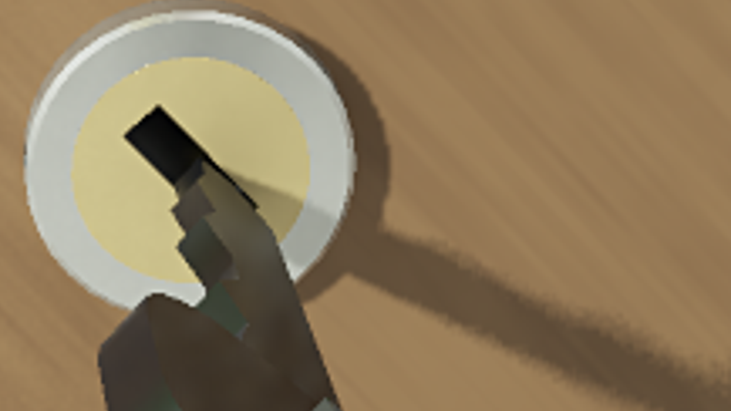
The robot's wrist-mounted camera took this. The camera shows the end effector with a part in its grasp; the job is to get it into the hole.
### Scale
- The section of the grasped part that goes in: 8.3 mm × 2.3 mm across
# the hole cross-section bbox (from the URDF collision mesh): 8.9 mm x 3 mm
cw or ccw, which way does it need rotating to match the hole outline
cw
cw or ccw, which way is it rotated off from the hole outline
ccw
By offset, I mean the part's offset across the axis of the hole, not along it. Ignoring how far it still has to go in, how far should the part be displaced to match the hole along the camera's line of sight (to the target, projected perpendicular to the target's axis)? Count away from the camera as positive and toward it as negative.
-0.9 mm
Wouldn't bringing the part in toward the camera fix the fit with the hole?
Yes
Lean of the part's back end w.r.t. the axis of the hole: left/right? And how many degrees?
Right, 2°
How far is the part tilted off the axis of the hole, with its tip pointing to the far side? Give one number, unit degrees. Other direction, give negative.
1
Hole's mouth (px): [190, 171]
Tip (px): [201, 183]
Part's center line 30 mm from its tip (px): [268, 383]
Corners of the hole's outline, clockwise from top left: [122, 135], [158, 103], [258, 206], [222, 238]
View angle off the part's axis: 20°
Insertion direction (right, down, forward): [-0.01, -0.25, 0.97]
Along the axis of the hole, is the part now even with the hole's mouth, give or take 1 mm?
Yes
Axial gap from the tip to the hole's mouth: 0.2 mm
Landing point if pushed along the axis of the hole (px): [201, 182]
